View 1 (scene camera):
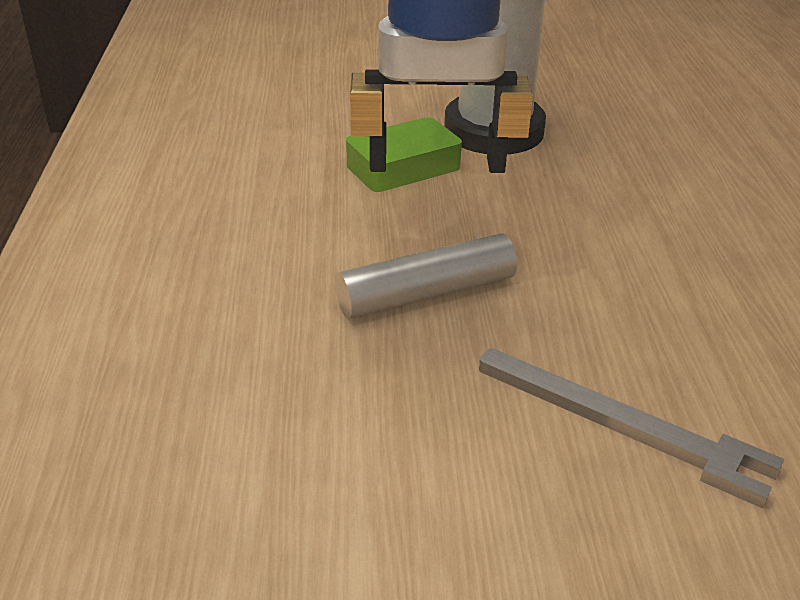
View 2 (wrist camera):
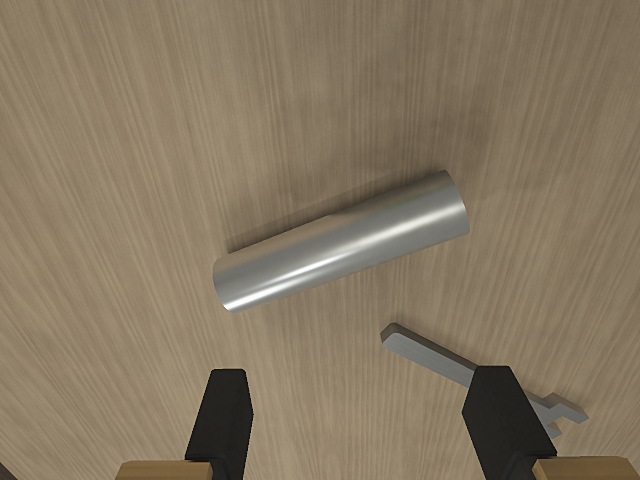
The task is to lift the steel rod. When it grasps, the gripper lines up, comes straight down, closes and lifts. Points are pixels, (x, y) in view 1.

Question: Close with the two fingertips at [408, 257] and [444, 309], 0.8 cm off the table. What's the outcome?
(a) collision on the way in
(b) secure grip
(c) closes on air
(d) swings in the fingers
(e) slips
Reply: b
